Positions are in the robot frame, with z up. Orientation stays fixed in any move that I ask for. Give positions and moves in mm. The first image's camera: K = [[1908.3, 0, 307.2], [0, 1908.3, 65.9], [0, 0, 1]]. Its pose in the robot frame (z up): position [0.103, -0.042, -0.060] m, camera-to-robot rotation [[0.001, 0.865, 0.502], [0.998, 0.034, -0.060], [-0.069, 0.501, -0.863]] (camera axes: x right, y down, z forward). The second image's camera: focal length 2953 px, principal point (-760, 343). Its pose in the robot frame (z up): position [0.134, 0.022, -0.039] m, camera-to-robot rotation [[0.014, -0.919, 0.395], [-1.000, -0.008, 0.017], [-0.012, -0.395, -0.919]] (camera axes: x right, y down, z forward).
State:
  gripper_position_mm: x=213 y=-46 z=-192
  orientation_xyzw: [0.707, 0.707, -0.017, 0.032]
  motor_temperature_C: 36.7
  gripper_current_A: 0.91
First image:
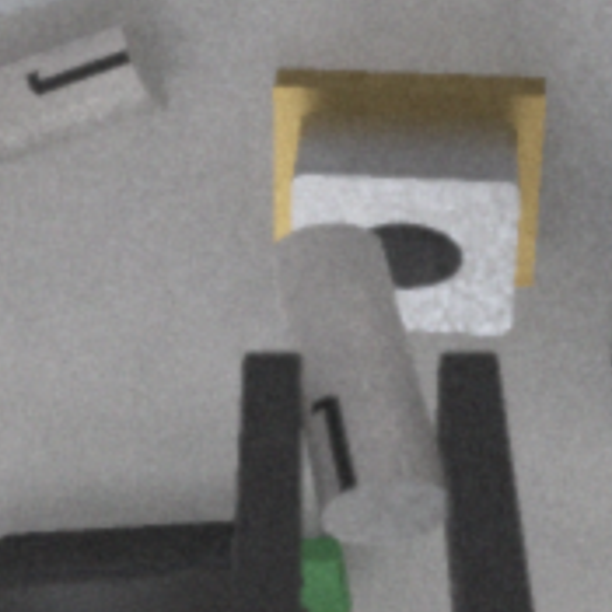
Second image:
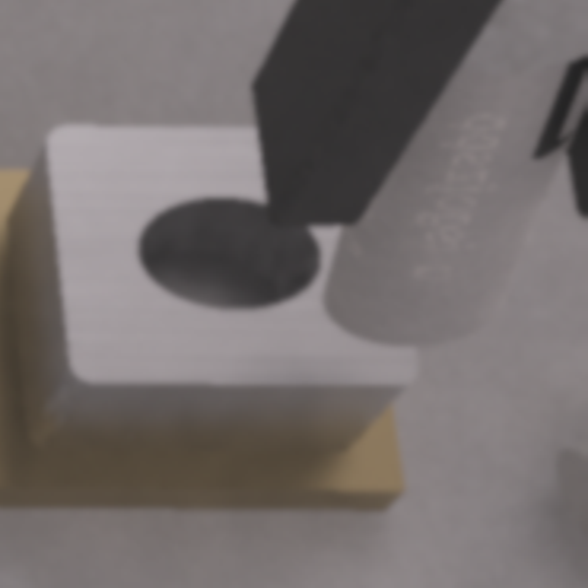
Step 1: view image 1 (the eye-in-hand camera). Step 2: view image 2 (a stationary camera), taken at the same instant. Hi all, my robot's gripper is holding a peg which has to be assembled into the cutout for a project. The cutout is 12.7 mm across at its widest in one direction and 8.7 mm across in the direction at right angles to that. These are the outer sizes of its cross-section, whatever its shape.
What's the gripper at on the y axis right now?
-46
